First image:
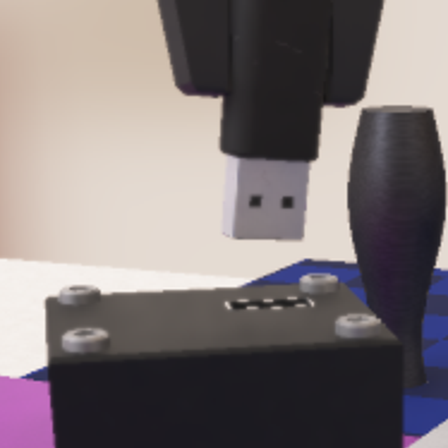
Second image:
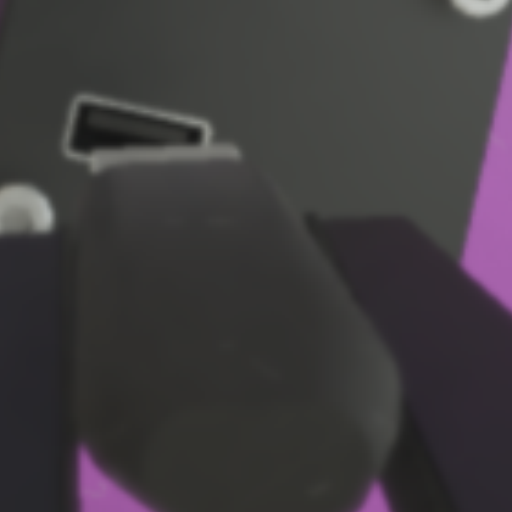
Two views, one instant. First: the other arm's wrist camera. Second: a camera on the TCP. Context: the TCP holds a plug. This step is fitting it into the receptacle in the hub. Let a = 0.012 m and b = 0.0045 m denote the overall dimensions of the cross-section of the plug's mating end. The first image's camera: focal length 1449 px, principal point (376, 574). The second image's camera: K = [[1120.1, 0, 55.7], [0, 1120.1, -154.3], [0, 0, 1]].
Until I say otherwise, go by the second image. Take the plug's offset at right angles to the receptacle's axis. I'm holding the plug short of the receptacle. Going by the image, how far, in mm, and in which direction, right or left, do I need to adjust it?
1 mm, left
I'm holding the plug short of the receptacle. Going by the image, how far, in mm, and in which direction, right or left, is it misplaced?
1 mm, right
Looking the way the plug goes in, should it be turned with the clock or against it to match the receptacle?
With it
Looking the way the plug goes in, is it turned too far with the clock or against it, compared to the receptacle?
Against it
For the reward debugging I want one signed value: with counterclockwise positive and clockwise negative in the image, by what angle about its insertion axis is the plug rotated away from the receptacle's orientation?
16°
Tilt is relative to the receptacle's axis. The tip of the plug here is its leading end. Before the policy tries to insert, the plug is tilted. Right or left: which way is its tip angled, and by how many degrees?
Right, 7 degrees
